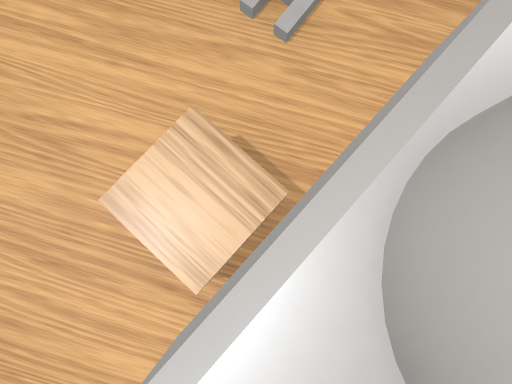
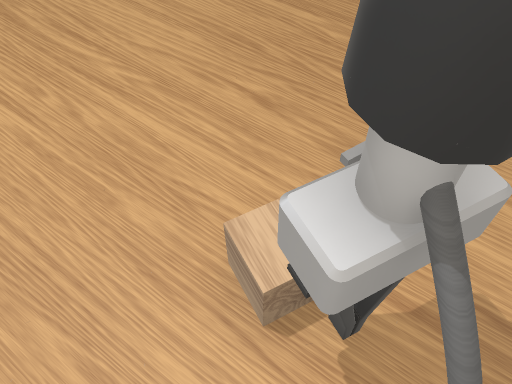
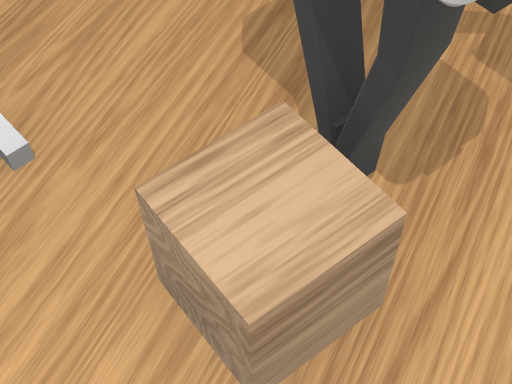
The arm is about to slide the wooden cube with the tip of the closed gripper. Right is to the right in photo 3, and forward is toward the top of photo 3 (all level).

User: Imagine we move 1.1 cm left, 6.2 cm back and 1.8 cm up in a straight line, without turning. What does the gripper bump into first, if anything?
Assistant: The wooden cube
